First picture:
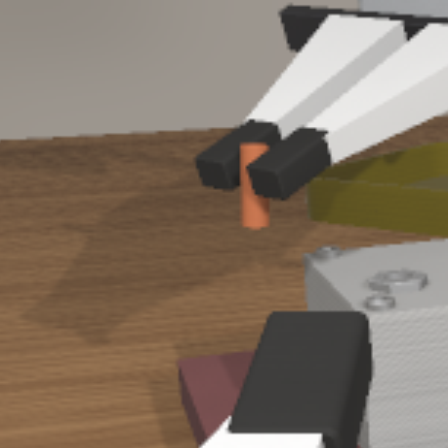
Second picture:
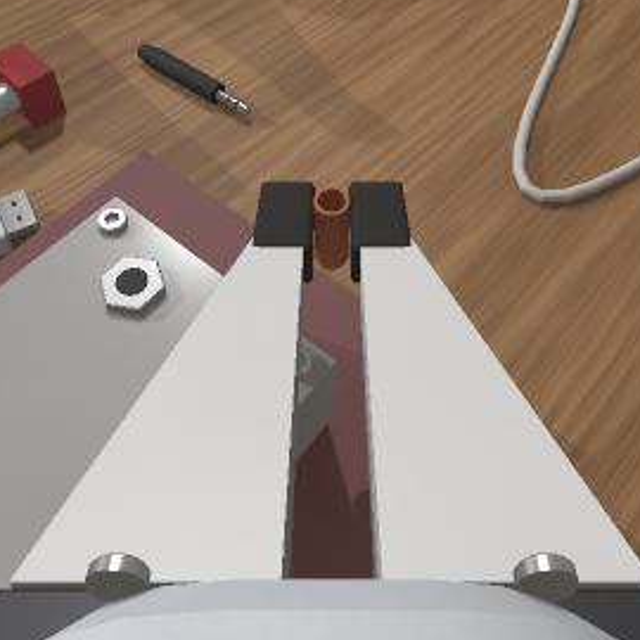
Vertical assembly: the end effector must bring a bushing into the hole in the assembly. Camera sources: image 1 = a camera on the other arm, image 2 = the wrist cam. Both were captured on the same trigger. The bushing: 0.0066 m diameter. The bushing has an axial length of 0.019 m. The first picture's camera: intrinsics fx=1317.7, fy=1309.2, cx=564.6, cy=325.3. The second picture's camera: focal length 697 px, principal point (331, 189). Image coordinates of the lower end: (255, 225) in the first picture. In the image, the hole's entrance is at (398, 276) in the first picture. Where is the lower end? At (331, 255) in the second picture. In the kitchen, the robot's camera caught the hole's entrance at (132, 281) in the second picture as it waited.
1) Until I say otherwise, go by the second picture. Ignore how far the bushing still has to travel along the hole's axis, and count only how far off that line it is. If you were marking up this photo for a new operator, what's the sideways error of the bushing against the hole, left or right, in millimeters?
Right, 40.9 mm
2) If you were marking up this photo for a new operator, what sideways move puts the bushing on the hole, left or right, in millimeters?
Left, 40.9 mm
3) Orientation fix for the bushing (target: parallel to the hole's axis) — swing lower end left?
Yes
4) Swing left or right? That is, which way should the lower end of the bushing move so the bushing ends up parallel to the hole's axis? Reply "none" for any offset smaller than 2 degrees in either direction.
Left
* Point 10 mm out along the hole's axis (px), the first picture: (395, 234)
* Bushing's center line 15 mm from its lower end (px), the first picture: (254, 164)
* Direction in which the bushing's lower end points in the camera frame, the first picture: [-0.05, 0.96, 0.27]
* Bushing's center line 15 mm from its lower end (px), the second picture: (331, 214)
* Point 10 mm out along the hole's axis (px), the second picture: (123, 255)
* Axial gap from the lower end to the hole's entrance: 8.7 mm
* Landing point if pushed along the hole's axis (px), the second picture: (329, 278)
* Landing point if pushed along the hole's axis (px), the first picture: (258, 259)
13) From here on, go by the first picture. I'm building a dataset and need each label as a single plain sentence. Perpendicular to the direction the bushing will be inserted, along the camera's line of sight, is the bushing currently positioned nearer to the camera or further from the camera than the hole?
It is positioned further from the camera.
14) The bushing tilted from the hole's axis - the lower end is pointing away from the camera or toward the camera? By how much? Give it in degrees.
0.0 degrees
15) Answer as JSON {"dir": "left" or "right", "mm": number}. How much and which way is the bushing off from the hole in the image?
{"dir": "left", "mm": 32.4}
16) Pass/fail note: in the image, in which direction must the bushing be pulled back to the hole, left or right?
Right
